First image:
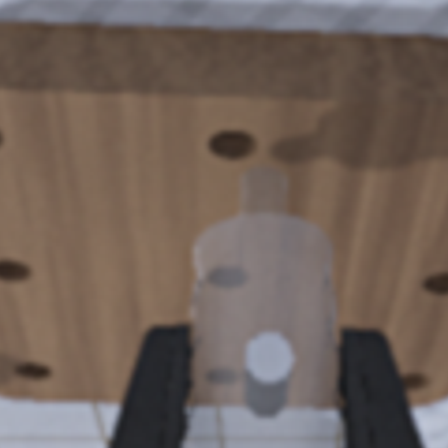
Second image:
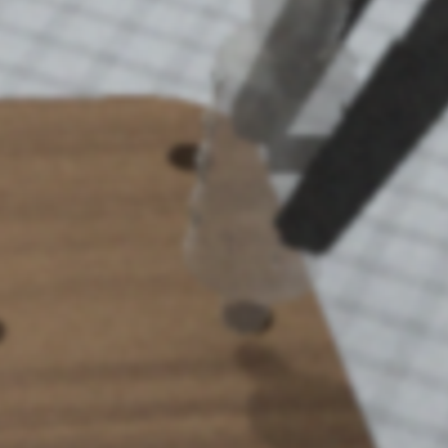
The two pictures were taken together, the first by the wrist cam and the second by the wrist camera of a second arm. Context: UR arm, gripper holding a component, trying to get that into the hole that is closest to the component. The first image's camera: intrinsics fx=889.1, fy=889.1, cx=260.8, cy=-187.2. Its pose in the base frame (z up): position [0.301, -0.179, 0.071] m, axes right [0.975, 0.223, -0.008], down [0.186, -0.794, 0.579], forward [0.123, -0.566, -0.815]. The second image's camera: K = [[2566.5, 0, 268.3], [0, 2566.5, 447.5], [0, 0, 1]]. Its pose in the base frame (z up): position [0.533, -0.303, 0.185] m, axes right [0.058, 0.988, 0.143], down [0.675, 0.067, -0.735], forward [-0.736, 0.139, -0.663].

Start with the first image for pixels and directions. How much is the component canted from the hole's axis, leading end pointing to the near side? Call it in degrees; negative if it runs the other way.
0
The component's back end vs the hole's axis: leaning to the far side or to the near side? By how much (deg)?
0°
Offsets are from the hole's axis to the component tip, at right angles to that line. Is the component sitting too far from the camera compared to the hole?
Yes
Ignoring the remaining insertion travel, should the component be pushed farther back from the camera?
No.
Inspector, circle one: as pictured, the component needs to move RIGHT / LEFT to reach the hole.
Left
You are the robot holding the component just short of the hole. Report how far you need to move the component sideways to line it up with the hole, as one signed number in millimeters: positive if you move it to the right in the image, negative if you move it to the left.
-3 mm
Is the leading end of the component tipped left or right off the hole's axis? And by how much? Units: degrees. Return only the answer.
1° left
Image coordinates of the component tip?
(262, 178)
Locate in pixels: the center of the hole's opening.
(232, 145)
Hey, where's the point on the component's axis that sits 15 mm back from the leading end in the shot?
(264, 315)
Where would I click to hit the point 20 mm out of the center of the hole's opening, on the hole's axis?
(225, 328)
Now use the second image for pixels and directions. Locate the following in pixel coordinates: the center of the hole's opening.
(248, 317)
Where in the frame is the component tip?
(240, 320)
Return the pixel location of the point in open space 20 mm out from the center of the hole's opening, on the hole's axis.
(275, 169)
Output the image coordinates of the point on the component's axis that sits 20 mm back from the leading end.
(268, 171)
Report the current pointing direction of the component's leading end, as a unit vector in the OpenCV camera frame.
[-0.15, 0.72, 0.68]
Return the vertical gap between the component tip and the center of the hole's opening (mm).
3
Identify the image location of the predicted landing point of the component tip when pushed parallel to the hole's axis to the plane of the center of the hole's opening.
(237, 339)
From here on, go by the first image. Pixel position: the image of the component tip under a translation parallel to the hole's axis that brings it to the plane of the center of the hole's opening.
(262, 157)
